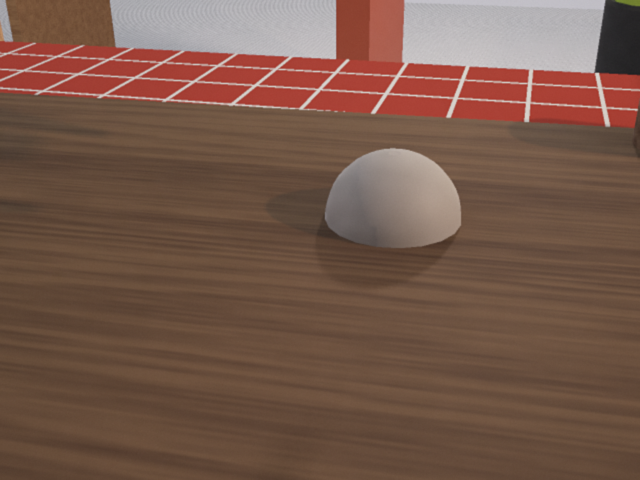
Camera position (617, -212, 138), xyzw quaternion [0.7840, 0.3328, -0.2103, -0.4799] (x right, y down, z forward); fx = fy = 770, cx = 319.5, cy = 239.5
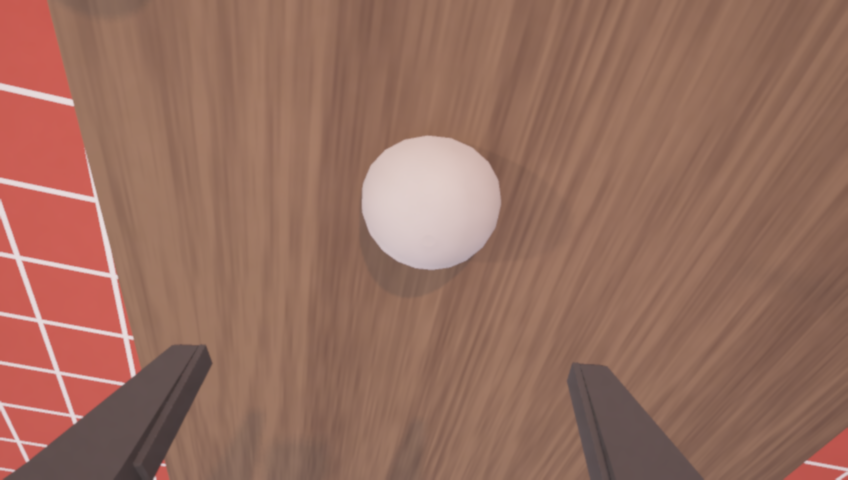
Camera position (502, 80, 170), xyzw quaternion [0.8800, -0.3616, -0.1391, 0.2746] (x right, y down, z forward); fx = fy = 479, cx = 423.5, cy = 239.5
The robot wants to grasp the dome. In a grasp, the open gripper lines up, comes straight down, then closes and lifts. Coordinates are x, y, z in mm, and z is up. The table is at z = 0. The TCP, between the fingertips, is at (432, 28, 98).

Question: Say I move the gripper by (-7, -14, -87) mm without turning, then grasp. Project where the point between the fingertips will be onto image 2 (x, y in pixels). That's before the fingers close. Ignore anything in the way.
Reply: (425, 212)

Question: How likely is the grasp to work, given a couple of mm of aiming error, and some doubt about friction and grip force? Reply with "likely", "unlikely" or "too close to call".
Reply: too close to call

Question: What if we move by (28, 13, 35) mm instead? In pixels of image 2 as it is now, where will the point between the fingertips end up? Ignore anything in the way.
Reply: (427, 424)
